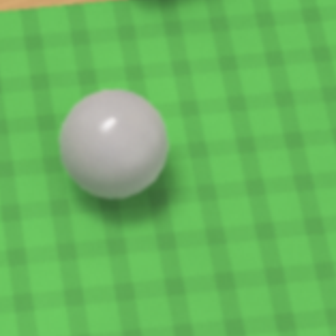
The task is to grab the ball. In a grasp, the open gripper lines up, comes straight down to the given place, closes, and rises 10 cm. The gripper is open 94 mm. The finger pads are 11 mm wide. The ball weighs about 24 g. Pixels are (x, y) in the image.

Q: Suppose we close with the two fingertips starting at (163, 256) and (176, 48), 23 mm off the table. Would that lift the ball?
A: No.
